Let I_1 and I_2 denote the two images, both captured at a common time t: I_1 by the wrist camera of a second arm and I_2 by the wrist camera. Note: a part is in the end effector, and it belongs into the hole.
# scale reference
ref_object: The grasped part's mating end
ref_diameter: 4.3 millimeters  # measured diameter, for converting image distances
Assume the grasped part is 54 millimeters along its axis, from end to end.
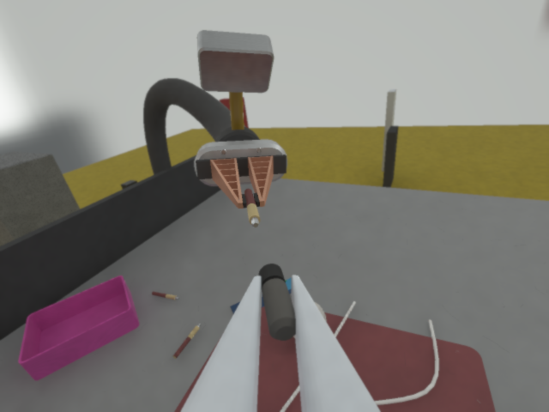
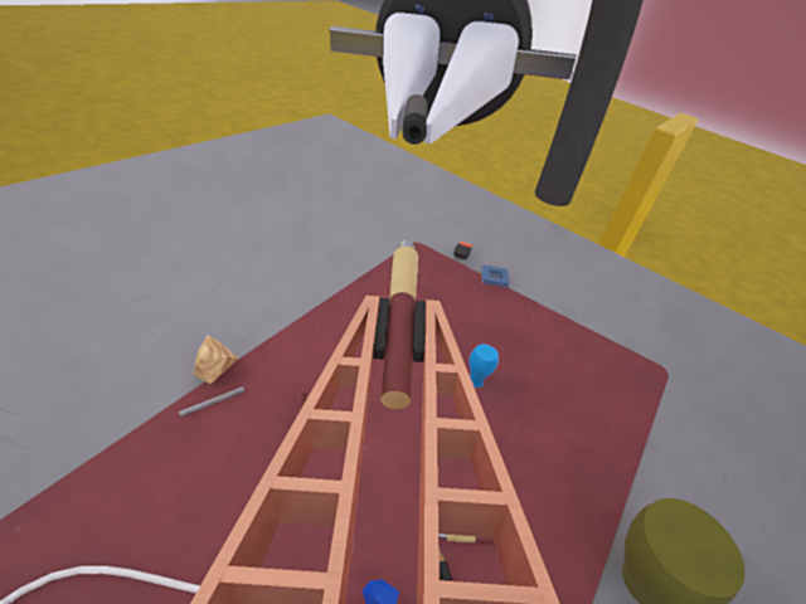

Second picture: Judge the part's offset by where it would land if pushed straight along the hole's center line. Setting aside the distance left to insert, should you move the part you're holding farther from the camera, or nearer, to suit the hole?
Nearer
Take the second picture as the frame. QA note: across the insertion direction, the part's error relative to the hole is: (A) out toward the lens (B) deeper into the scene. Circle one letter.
B
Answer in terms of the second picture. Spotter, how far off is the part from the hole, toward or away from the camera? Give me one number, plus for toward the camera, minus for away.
-8.5 mm
